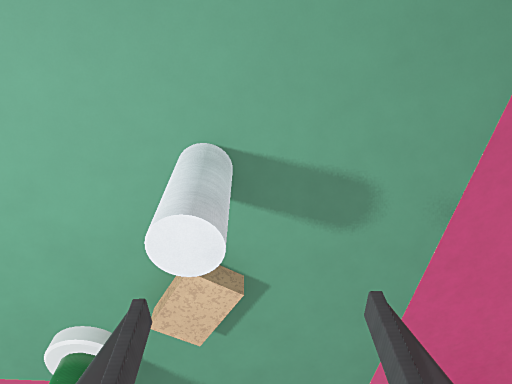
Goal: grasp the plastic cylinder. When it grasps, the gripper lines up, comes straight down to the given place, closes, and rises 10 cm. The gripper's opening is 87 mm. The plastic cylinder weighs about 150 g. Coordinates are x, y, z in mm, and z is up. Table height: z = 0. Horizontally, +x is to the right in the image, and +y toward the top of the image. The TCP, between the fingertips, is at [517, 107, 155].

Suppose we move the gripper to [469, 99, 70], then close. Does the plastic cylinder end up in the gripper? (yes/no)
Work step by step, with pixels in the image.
Open fingertips: [110, 209] and [247, 204]
Their height above the table: 70 mm
Way in: clear.
The fingers overlap it by 30 mm from their tips.
Width at the pads: 46 mm
Once gripped, the pads press on it about 5° from head-on.
Weight: about 150 g
Center of mass: [197, 200], 8 mm horizontally from the middle of where it's gripped
The pads can hold that.
Answer: yes

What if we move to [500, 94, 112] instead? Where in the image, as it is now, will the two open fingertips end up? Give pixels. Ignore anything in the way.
[142, 260] and [305, 255]

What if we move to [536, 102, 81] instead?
[214, 214] and [358, 210]
